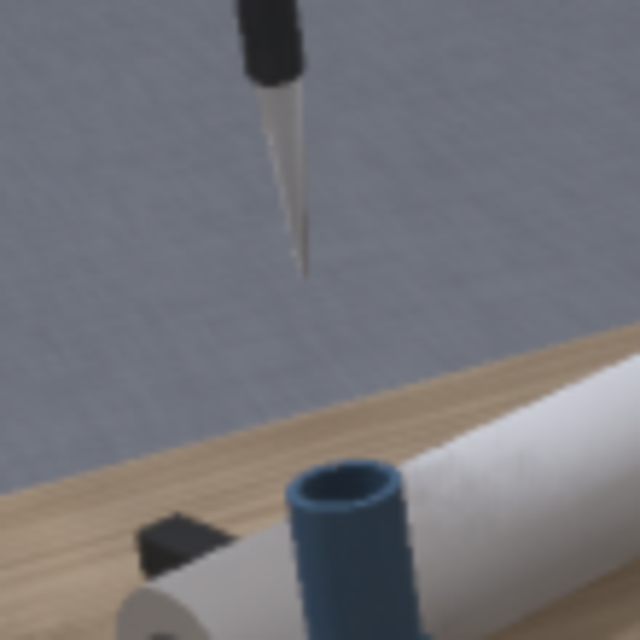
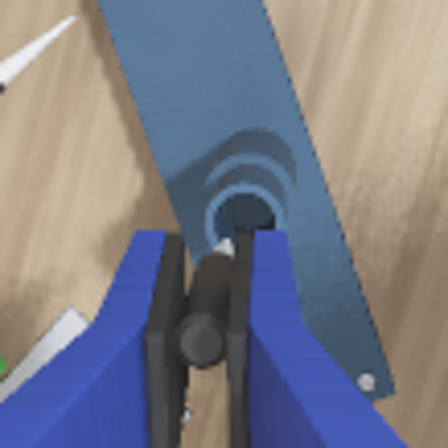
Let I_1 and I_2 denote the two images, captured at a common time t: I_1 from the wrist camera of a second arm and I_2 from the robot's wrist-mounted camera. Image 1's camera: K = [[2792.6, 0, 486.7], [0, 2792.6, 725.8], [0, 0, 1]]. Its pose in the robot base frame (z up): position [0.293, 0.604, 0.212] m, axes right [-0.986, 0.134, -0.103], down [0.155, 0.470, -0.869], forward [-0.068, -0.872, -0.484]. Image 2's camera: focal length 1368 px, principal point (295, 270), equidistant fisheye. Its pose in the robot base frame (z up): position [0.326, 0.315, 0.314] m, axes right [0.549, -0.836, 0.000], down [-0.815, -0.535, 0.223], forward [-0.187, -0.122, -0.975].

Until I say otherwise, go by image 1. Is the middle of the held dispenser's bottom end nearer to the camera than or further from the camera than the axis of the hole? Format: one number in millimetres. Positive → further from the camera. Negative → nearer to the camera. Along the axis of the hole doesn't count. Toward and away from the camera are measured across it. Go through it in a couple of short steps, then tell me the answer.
Tip at (305, 276), hole at (343, 484)
Gap along the axis ≈ 27.4 mm
Pushed straight in, it lands at (336, 495)
Its miss has a component of 9.9 px nearer to the camera
Scale that way ≈ 3.4 px/mm
Offset = 9.9 / 3.4 = 2.9 mm
Answer: -2.9
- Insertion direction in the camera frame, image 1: [0.10, 0.87, 0.48]
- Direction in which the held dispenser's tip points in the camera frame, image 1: [0.10, 0.87, 0.48]
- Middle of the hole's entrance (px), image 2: (244, 223)
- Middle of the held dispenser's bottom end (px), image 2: (226, 240)
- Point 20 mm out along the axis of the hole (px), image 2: (240, 246)
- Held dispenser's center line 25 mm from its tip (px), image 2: (217, 277)
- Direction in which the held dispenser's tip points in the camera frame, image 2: [0.00, -0.22, 0.97]
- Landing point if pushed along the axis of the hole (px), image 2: (234, 209)
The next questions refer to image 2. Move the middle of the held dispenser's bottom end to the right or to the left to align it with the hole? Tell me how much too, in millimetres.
Right, 1.8 mm
